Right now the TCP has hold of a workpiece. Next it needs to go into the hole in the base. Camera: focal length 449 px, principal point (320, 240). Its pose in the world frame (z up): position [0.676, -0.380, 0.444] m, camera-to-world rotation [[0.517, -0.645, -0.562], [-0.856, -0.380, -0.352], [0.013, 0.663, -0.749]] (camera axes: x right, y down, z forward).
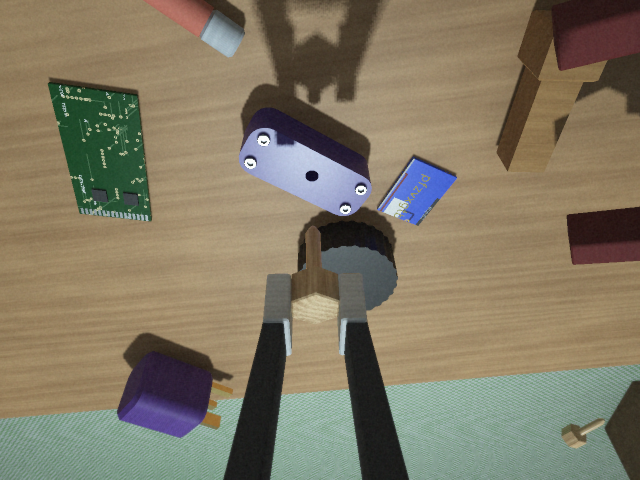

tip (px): (312, 227)
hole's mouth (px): (312, 176)
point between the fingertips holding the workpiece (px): (314, 292)
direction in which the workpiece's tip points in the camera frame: [-0.03, -0.73, 0.69]
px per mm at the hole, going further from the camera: 2.0

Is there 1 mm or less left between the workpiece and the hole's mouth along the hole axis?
no
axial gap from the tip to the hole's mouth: 3.05 cm
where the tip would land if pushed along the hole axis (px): (312, 180)

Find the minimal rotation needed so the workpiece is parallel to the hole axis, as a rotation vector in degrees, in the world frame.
[-4, 4, 0]

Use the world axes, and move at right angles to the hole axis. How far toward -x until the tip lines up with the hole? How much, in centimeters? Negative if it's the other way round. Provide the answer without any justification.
-0.20

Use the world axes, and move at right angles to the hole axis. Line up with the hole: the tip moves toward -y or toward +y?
+y

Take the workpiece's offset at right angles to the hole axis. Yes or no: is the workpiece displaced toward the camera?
No

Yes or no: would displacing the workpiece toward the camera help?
Yes

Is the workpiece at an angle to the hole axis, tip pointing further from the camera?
no

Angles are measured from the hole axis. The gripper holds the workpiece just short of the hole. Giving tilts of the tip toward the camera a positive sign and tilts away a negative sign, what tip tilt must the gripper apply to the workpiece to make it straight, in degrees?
-5°

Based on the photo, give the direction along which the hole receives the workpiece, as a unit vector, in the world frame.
[0.00, 0.00, -1.00]

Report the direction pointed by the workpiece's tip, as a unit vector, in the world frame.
[0.06, 0.06, -1.00]
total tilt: 5°
